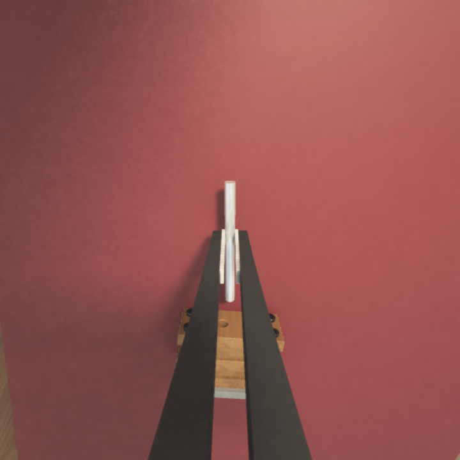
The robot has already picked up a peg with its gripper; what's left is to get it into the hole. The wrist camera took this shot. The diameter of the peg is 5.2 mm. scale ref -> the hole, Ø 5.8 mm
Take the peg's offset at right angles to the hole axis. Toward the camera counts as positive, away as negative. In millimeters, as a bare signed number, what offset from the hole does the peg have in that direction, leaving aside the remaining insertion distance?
-4.9
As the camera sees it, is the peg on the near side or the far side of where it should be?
the far side
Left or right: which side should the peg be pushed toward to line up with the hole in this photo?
left
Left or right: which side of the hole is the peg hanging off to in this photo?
right
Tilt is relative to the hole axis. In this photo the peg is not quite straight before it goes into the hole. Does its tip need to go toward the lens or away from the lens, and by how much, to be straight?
Toward the lens, 3°
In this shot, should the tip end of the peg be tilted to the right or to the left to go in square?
It should be tilted to the left.
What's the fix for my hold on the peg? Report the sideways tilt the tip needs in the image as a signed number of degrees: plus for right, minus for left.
-5°
